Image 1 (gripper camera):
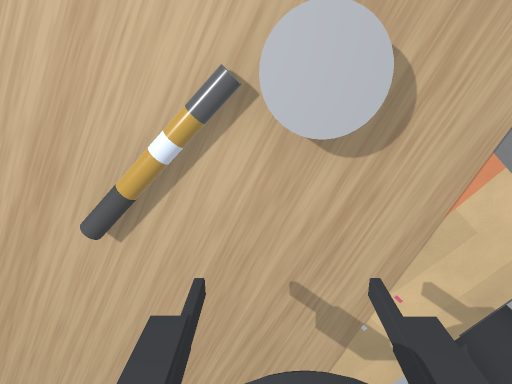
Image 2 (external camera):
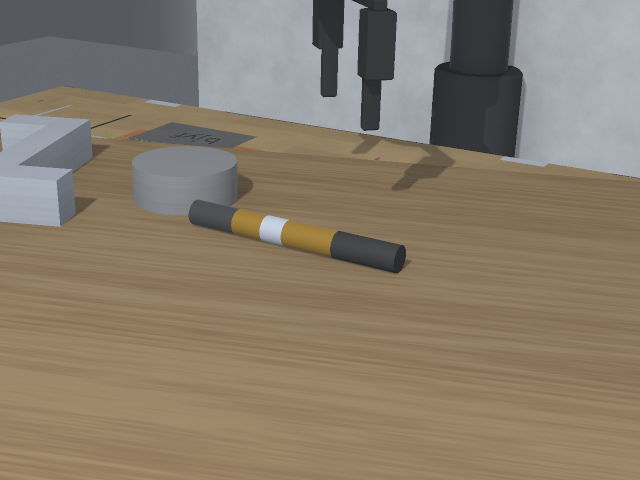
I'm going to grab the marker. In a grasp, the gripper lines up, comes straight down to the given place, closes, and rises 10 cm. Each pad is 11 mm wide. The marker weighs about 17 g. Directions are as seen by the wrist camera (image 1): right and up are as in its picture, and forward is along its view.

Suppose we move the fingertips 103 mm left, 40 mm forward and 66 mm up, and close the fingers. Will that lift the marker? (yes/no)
yes

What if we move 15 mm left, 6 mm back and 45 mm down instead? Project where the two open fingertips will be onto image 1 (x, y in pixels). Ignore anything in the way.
(174, 377) and (341, 379)

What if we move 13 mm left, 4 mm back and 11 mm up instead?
(179, 266) and (345, 266)

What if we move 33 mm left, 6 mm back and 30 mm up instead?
(138, 230) and (305, 229)

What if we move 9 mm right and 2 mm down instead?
(223, 289) and (385, 289)

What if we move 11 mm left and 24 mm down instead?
(185, 330) and (347, 331)

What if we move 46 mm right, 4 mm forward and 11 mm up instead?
(292, 261) and (451, 261)
